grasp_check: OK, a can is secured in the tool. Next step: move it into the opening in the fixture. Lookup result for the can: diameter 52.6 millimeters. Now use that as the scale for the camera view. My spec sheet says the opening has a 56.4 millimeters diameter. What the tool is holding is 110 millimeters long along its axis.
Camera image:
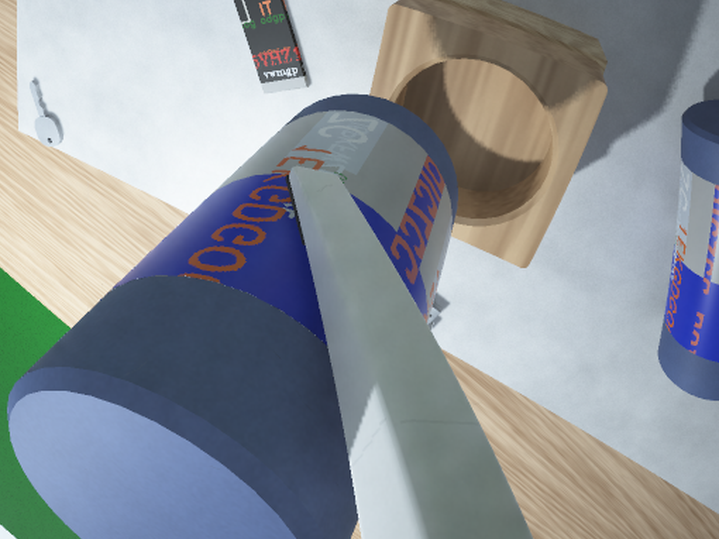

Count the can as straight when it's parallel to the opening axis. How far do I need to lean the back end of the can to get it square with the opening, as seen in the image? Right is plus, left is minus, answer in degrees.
-2.1°
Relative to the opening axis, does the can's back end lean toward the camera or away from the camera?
toward
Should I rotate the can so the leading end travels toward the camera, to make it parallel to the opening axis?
yes
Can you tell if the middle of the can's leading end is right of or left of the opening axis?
left
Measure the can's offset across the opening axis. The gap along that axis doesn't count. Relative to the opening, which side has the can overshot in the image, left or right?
Left
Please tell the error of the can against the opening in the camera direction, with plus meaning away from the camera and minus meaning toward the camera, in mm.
+6.6 mm
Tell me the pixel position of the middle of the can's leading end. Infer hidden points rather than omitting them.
(363, 185)
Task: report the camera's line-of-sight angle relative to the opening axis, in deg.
22.9°
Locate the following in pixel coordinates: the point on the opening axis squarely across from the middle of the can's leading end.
(446, 208)
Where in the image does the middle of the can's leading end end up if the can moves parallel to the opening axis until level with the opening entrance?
(401, 128)
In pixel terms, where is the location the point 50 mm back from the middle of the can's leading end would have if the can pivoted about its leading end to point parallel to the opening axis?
(291, 289)
